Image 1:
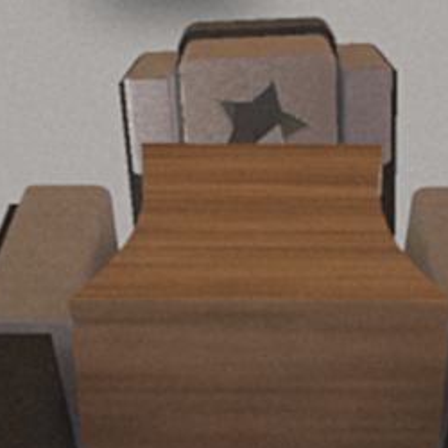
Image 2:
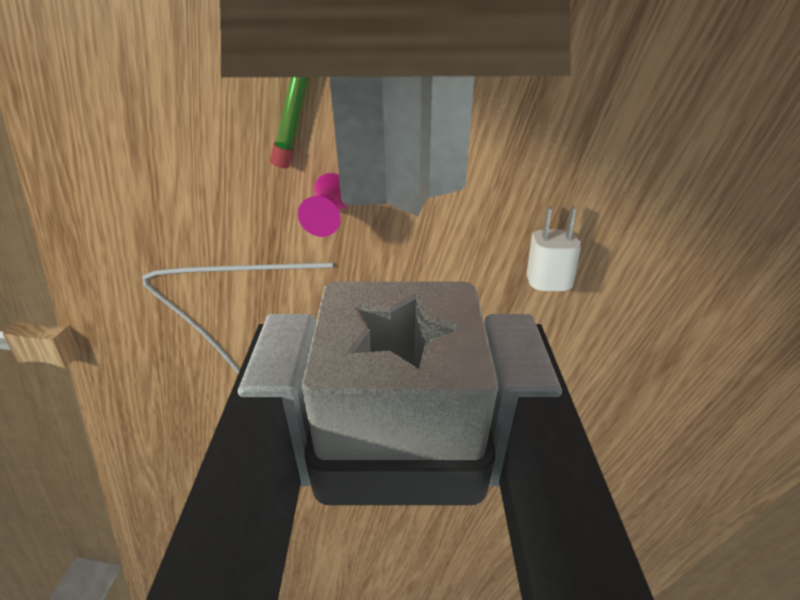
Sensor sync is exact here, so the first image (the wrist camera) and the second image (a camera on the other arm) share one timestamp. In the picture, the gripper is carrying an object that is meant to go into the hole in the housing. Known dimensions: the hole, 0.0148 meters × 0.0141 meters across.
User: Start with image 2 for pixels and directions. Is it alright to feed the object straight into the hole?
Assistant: No. Roll the object 3 deg counterclockwise, as seen from its tail end. Then slide it straight in.
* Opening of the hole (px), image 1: (260, 127)
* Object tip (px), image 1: (261, 171)
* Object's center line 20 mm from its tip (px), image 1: (261, 234)
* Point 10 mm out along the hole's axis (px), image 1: (261, 147)
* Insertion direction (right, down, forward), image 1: [-0.02, -0.36, 0.93]
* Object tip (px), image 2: (399, 189)
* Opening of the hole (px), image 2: (400, 327)
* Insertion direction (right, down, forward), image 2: [0.00, 0.80, 0.61]
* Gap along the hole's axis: 20.4 mm
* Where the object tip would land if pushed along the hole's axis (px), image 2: (399, 327)
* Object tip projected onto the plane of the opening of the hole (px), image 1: (260, 126)
